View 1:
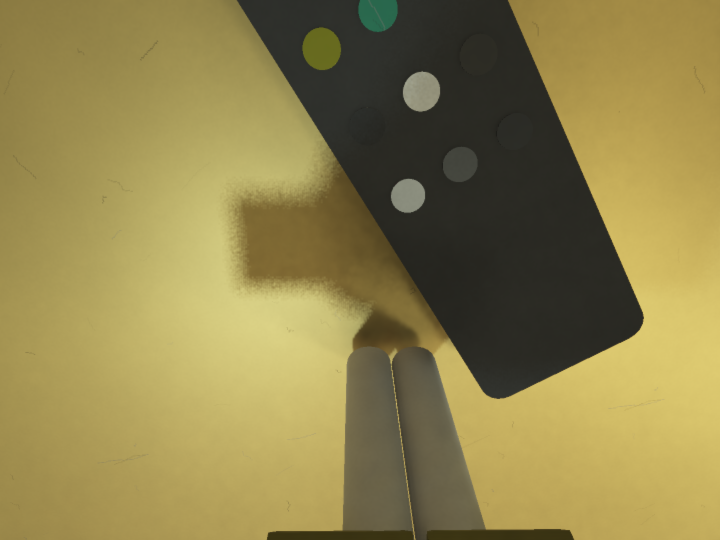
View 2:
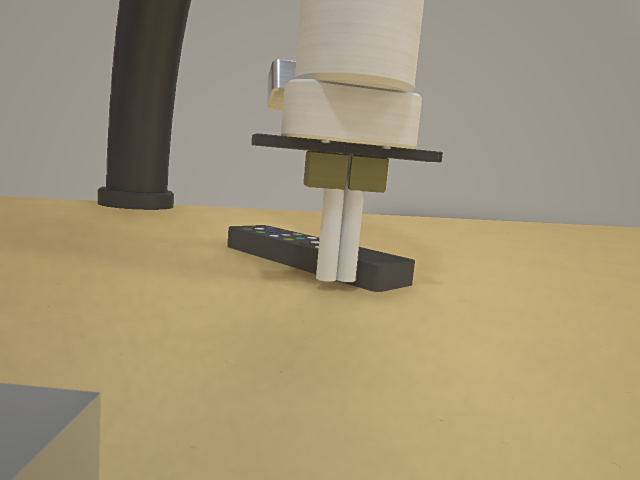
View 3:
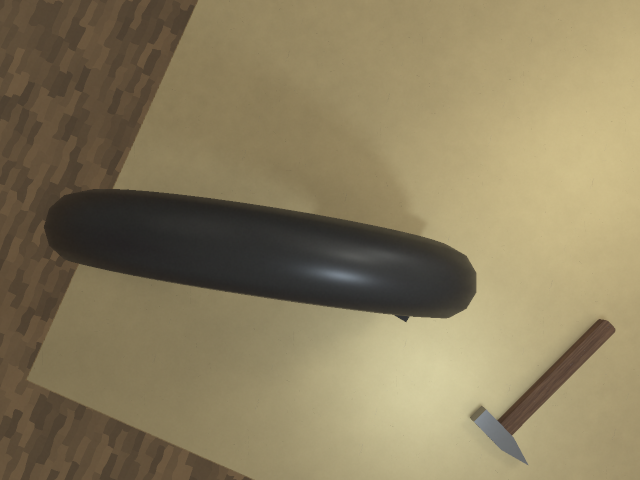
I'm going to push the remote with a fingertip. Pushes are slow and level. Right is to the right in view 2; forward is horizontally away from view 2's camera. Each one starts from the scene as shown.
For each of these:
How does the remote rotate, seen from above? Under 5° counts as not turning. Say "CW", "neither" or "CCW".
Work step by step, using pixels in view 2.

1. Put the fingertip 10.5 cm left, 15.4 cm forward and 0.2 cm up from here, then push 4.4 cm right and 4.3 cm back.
Center of mass: [310, 252]
Path: [213, 227] to [257, 238]
Looking along the push, its line passes 0.1 cm right of the center of mass.
That leaves almost no lever to turn it.
Answer: neither

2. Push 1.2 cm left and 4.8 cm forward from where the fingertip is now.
Center of mass: [310, 252]
Path: [335, 279] to [316, 261]
Looking along the push, its line passes 0.1 cm left of the center of mass.
The fingertip meets that side 58° from head-on, so it slides along it, and the force ends up right of the center of mass.
That turns it counterclockwise.
Answer: CCW

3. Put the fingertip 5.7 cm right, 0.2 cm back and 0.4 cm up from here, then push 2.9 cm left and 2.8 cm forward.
Center of mass: [310, 252]
Path: [434, 281] to [378, 266]
The line of the push goes through the center of mass.
That leaves almost no lever to turn it.
Answer: neither
